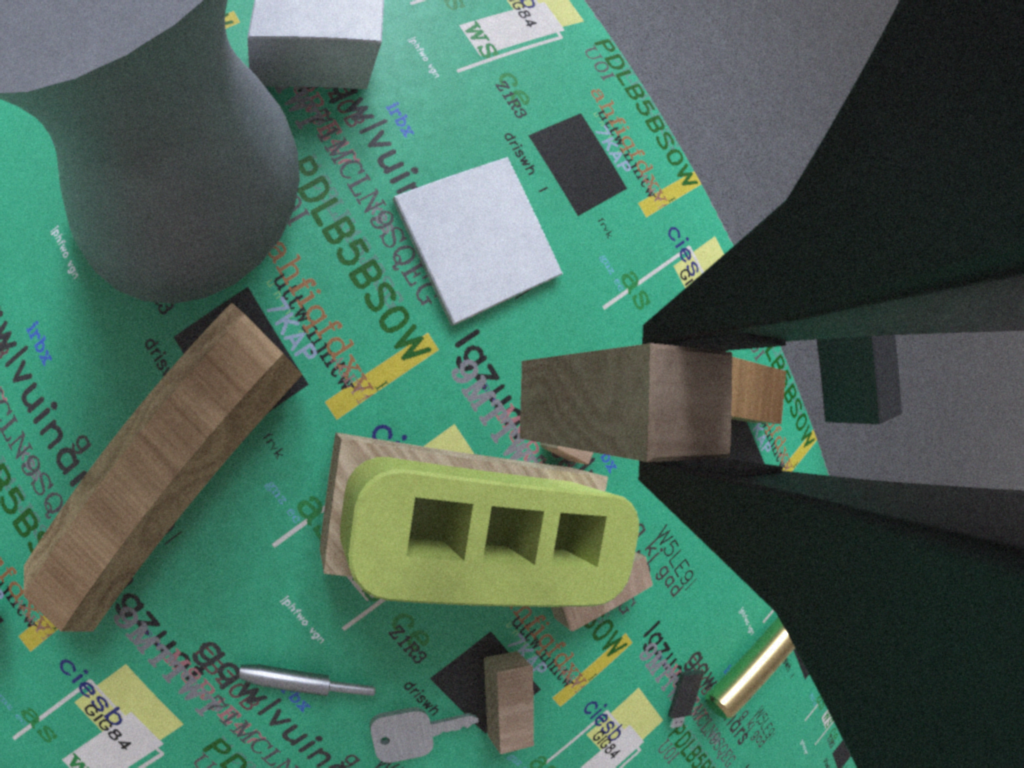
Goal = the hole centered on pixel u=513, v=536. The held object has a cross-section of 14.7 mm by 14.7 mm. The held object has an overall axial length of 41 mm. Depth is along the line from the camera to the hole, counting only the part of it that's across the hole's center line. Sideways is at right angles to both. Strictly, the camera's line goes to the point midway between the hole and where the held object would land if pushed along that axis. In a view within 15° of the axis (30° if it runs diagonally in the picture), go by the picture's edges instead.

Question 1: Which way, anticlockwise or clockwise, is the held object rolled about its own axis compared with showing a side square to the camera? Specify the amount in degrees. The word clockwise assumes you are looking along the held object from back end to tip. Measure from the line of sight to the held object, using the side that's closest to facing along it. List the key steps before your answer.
Across its tip, its midline runs from x=552, y=435 to x=554, y=366
Square to the camera, that would run from x=553, y=435 to x=554, y=366
So it's rolled about 0°
So: 0°
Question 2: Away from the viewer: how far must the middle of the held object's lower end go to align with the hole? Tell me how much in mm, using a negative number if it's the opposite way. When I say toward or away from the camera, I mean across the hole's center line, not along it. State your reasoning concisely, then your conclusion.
Tip at x=553, y=400, hole at x=513, y=536
Gap along the axis ≈ 37.9 mm
Pushed straight in, it lands at x=487, y=399
Its miss has a component of 71.1 px toward the viewer
Scale that way ≈ 3.5 px/mm
Offset = 71.1 / 3.5 = 20.3 mm
So: 20.3
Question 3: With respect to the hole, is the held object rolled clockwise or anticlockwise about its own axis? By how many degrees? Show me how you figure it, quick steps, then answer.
Across its tip, its midline runs from x=552, y=435 to x=554, y=366
Matched to the hole, that would run from x=548, y=434 to x=559, y=366
So it's rolled about 8° anticlockwise
So: Anticlockwise, 8°
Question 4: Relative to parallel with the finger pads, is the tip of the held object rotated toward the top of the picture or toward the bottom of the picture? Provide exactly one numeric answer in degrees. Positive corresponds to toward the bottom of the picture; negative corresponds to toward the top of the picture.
0
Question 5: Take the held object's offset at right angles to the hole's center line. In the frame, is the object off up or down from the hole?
up
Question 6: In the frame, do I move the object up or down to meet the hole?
down
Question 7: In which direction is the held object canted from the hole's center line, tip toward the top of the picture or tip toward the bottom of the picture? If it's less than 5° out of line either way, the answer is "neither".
neither
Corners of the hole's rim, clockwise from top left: x=491, y=505, x=544, y=511, x=534, y=565, x=482, y=562
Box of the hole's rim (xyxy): [482, 505, 544, 565]
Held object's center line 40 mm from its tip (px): x=690, y=403
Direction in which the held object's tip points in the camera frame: [-0.39, 0.01, 0.92]
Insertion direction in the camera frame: [-0.39, 0.01, 0.92]
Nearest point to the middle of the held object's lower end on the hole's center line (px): x=583, y=578
